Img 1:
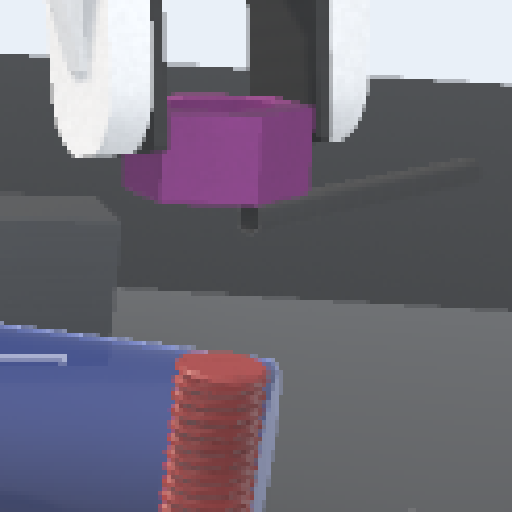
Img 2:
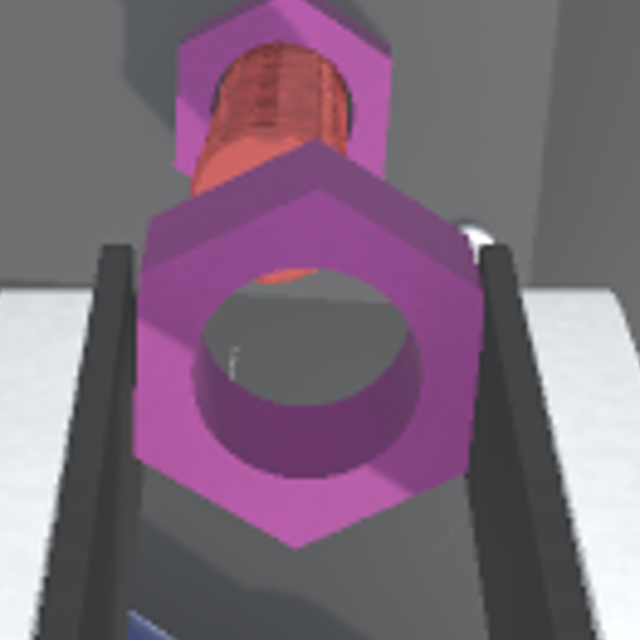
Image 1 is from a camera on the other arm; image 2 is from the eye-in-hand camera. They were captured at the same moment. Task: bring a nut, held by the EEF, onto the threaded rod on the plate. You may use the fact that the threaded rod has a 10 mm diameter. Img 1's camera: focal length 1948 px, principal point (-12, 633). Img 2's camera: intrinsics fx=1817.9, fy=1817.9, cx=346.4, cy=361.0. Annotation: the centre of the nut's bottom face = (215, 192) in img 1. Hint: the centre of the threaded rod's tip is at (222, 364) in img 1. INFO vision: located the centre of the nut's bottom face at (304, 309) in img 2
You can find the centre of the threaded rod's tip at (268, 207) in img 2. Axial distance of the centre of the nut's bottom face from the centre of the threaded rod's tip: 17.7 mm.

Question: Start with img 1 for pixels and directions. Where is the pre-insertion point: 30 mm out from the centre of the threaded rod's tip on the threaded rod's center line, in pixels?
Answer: (256, 67)
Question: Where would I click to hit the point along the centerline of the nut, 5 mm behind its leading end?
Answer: (217, 140)
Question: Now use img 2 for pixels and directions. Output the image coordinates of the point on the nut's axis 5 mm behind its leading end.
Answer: (306, 347)
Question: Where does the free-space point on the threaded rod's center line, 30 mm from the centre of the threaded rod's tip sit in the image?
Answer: (244, 368)
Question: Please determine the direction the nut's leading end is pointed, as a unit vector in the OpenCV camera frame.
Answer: [-0.03, -0.39, 0.92]
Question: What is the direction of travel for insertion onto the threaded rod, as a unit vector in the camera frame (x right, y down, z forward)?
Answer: [-0.01, -0.32, 0.95]
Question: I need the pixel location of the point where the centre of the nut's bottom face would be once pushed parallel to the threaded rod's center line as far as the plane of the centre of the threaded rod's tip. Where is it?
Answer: (309, 224)
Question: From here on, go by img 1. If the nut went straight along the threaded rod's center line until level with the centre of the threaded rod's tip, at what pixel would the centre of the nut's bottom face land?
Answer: (196, 362)
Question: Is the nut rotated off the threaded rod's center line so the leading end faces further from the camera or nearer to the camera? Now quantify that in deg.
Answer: 3 degrees nearer
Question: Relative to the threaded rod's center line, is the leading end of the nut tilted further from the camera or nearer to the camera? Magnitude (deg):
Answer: 3 degrees nearer
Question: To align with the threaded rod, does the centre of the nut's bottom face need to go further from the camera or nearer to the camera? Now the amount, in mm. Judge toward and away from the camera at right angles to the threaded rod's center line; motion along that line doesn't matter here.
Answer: 0.4 mm further
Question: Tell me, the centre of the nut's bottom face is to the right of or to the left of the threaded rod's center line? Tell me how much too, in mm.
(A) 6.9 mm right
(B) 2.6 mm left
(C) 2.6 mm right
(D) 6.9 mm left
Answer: B
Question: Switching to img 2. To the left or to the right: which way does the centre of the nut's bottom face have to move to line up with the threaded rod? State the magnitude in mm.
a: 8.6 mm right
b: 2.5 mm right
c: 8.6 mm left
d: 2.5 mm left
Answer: d
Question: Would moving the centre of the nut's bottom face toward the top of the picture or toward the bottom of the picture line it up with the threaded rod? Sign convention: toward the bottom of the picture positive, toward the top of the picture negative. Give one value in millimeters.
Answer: -1.0
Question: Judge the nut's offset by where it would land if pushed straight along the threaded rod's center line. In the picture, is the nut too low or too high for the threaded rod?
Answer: It's too low in the picture.
